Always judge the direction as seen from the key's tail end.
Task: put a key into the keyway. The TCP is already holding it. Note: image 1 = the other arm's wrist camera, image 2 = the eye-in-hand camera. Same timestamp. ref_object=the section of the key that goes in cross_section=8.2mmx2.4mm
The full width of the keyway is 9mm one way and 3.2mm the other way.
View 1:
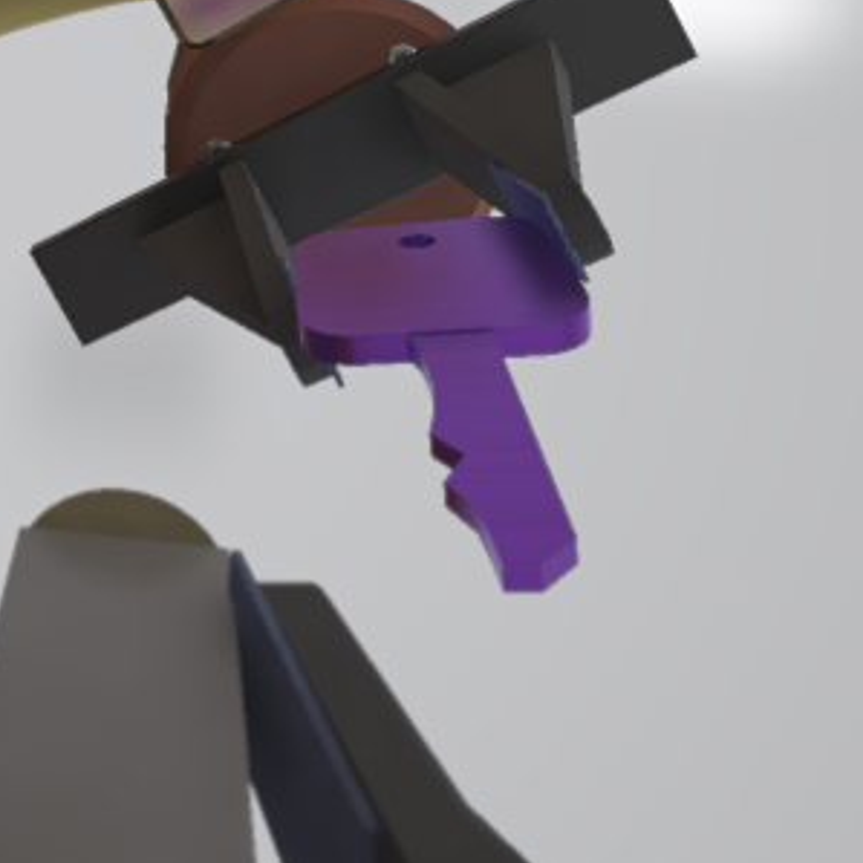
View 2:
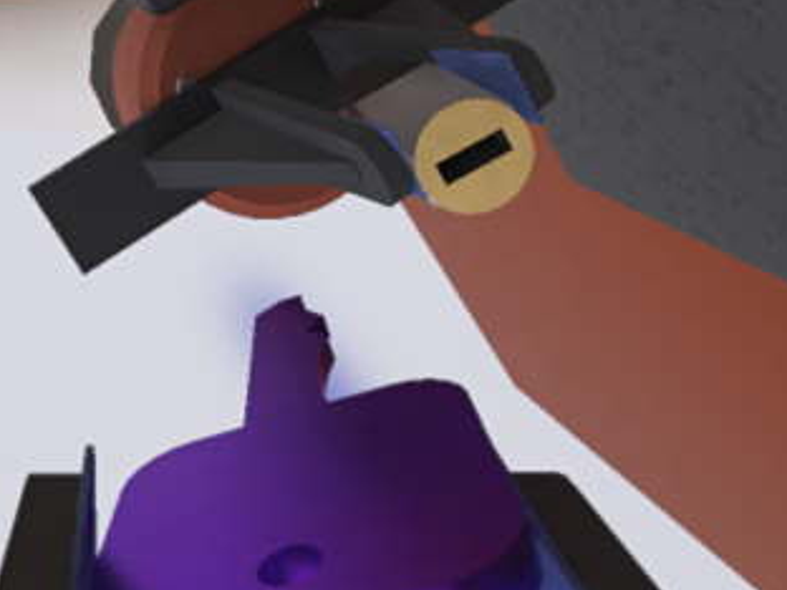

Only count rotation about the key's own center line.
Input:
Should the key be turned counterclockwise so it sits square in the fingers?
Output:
No
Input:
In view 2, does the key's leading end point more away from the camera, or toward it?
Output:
Away
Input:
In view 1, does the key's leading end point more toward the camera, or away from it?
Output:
Toward
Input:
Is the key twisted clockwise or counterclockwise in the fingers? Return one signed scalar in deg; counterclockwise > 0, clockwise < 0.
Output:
20
